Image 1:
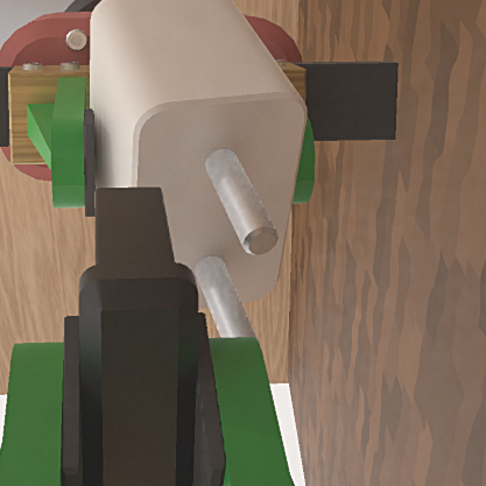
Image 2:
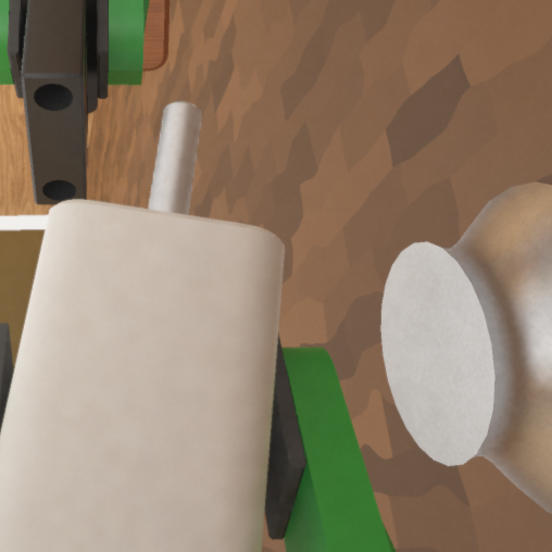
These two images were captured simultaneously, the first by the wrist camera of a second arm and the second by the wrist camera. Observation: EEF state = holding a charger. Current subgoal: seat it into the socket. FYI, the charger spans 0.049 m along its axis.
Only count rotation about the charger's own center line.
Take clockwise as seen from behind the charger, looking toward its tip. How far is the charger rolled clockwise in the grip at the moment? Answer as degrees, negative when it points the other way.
-1
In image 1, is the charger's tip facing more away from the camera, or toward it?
toward
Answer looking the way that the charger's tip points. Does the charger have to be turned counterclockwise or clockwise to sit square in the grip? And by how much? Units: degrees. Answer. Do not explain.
clockwise, 1°
